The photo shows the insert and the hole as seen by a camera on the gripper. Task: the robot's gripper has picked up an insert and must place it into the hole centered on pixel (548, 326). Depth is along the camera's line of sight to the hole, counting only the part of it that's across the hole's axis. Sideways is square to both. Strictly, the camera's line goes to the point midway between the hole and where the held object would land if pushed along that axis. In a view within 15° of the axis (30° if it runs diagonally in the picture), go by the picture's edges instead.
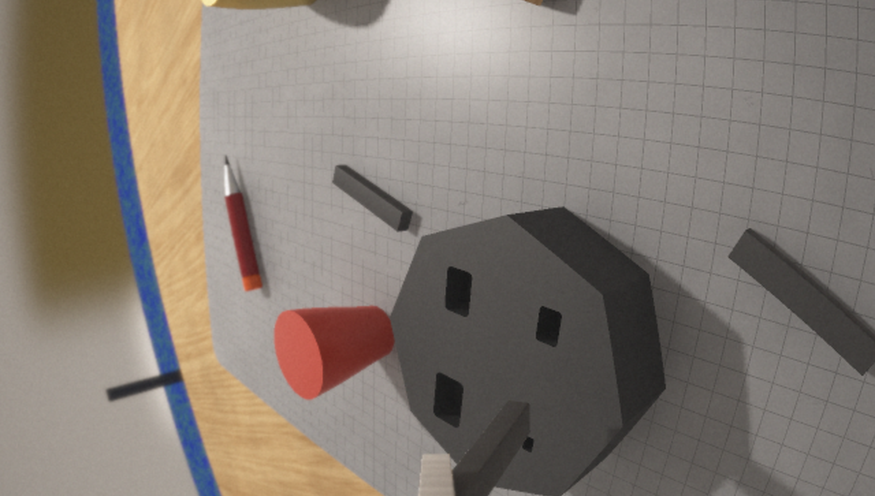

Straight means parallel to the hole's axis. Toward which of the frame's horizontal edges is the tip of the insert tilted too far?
Toward the top edge
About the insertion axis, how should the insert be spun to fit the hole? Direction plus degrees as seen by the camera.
CW 10°
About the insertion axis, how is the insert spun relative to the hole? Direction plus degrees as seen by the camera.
CCW 10°
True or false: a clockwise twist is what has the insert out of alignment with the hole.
False
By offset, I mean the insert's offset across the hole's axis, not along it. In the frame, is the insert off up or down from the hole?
down
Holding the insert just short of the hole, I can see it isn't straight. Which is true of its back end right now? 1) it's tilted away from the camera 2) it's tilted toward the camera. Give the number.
2
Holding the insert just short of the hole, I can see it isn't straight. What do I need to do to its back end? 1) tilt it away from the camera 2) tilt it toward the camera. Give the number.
1
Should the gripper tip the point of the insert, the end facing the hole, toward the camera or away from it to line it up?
Toward the camera
